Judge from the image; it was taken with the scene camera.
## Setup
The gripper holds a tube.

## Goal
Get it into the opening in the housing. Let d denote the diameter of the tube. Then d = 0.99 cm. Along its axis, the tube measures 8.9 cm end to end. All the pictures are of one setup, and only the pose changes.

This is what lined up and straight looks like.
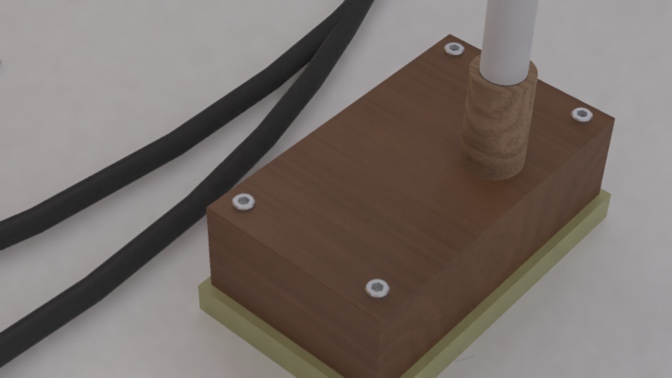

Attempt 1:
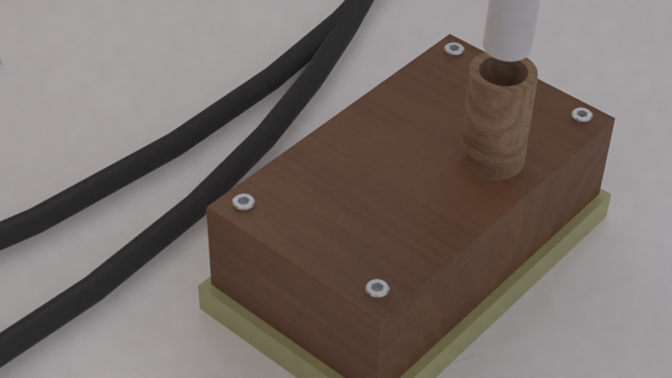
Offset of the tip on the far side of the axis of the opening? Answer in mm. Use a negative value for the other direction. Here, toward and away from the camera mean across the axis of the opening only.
0
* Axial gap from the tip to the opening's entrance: 6 mm

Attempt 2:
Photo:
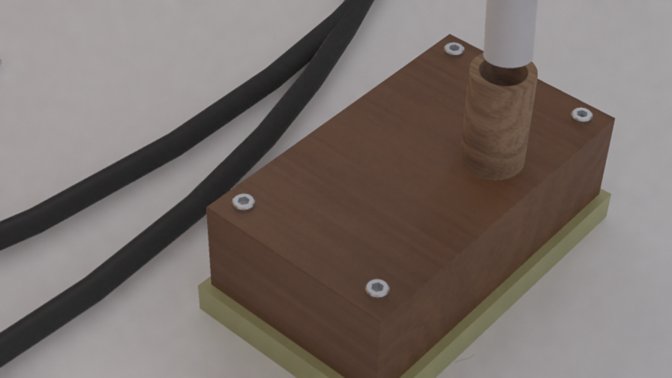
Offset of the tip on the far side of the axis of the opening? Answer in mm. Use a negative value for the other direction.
-4
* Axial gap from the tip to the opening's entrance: 7 mm

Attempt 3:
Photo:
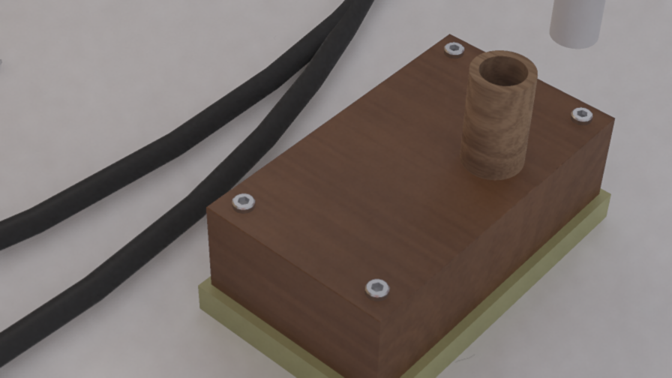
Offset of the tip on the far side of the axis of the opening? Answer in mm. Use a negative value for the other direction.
+4
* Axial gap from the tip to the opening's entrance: 9 mm

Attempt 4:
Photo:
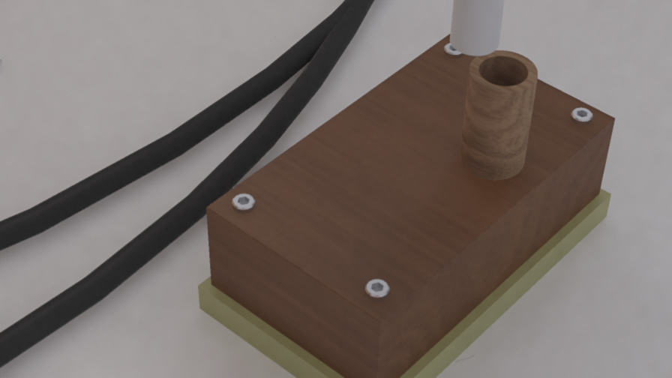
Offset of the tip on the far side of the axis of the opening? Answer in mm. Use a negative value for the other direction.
-2
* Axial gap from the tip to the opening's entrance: 8 mm

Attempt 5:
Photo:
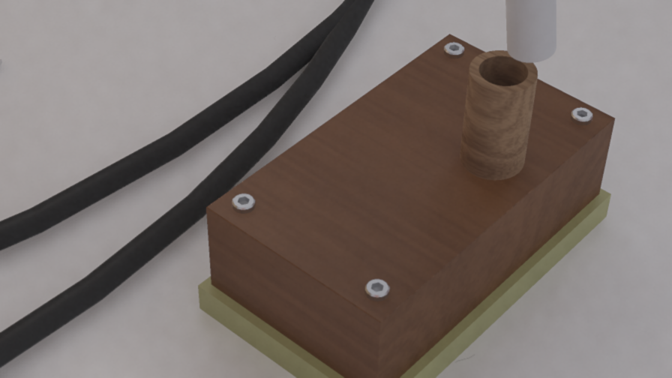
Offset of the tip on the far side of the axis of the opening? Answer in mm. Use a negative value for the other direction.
+1
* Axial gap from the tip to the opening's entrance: 6 mm

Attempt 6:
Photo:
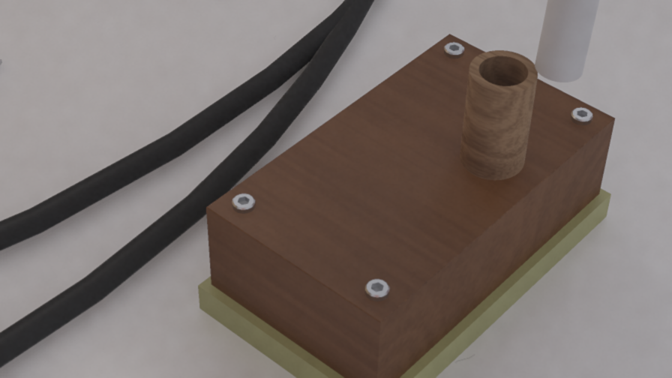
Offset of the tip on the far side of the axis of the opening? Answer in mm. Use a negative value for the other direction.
+3
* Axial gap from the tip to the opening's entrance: 0 mm

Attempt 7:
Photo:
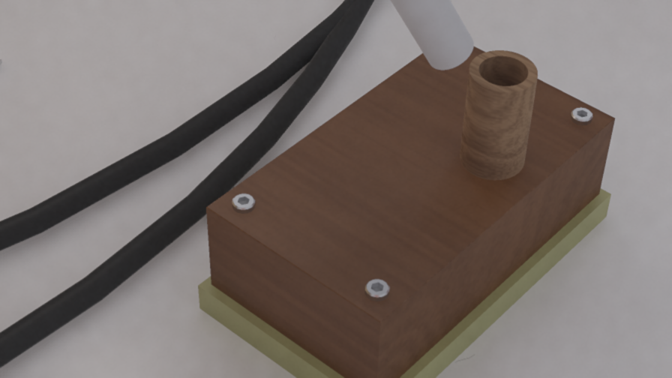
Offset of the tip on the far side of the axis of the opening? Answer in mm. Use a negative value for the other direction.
-2
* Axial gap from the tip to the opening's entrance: 5 mm
